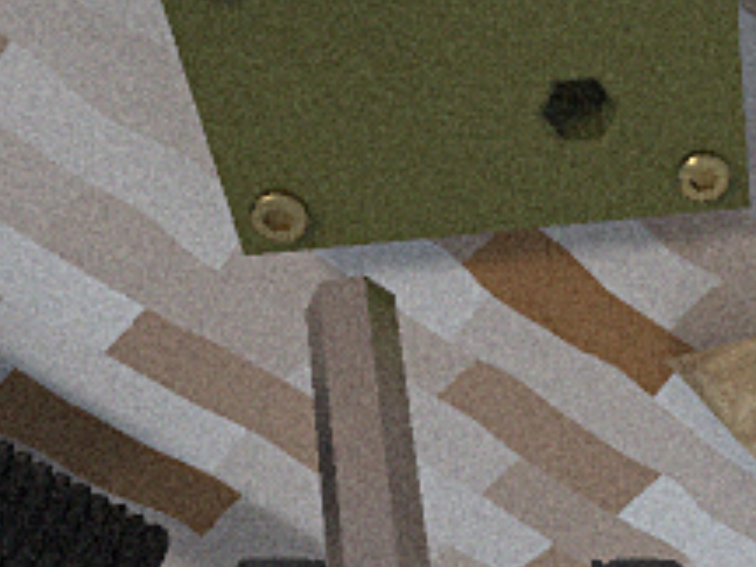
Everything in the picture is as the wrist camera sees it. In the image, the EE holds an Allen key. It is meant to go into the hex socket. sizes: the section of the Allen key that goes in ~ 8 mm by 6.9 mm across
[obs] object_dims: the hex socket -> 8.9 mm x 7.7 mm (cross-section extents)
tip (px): (350, 298)
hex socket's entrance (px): (580, 113)
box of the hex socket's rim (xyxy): [543, 81, 617, 144]
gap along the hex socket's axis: 34.5 mm
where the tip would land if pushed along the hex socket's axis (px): (388, 129)
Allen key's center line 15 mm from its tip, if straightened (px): (328, 398)
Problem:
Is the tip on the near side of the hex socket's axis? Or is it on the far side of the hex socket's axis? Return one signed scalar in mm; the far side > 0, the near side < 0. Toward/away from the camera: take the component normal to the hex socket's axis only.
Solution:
5.2
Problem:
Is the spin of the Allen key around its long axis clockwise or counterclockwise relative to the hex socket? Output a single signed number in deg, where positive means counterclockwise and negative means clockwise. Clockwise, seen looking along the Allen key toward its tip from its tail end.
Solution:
0.4
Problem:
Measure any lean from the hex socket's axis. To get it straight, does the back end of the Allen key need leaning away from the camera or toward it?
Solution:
Toward the camera
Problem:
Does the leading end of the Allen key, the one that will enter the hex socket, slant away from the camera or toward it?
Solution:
toward
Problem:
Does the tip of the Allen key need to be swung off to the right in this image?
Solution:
Yes.
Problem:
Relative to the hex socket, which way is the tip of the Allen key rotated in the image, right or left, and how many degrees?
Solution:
Left, 11.4 degrees
